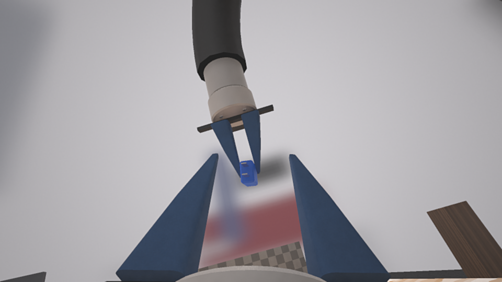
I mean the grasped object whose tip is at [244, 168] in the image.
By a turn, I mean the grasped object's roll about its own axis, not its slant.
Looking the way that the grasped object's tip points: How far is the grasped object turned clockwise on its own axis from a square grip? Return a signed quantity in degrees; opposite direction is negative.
-10

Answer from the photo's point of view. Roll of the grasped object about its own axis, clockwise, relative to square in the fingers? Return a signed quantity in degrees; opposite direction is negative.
10

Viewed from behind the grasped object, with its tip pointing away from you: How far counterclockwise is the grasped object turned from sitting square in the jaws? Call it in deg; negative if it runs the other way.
10
